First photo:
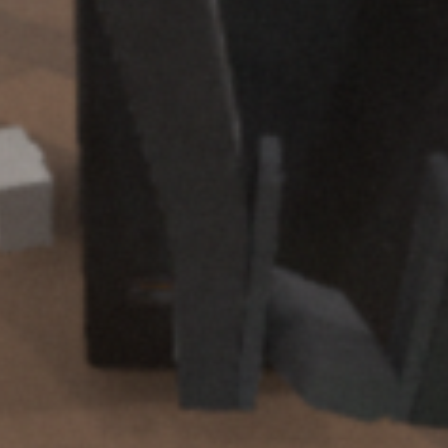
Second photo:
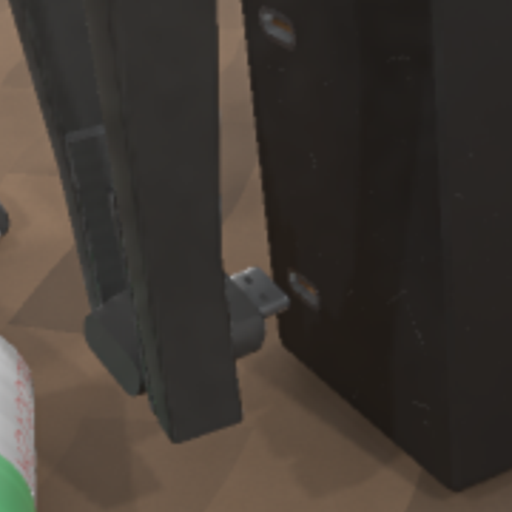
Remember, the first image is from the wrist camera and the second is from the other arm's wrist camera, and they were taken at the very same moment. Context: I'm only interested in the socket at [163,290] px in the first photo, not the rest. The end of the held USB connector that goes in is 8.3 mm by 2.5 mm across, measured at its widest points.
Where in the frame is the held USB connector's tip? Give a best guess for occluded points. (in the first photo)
[275, 276]
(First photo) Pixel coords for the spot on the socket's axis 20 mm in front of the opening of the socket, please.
[168, 373]
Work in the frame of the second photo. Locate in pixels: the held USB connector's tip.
[272, 287]
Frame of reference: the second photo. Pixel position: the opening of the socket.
[303, 289]
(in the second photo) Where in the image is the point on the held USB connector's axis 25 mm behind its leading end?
[126, 349]
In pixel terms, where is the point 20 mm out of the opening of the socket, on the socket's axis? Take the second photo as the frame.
[188, 329]
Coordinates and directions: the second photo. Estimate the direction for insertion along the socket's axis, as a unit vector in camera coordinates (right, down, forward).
[0.86, -0.31, 0.41]
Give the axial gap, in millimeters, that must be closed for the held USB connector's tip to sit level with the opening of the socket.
12.0 mm
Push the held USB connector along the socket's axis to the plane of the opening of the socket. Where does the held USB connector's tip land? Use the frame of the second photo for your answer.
[345, 262]
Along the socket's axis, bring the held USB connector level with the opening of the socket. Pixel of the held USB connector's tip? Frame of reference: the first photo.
[266, 230]
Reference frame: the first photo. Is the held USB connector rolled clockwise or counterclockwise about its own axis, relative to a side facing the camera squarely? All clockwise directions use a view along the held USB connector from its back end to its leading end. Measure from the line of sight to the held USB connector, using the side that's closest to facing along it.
counterclockwise
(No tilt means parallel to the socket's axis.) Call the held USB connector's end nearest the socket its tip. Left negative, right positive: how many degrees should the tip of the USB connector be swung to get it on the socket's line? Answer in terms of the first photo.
12.4°
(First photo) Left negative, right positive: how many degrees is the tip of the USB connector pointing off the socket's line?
-12.4°
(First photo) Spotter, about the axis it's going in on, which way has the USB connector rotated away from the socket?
Clockwise
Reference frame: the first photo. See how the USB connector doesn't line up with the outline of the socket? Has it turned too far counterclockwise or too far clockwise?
clockwise
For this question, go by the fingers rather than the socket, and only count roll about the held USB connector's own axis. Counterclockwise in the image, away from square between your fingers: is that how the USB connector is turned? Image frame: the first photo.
No
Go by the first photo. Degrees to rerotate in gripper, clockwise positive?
-23.4°
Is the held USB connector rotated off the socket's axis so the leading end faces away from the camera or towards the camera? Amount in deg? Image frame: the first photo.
away, 1.2°
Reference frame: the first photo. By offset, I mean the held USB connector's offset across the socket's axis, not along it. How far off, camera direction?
8.2 mm too close to the camera.
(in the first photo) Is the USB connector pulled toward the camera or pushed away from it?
pulled
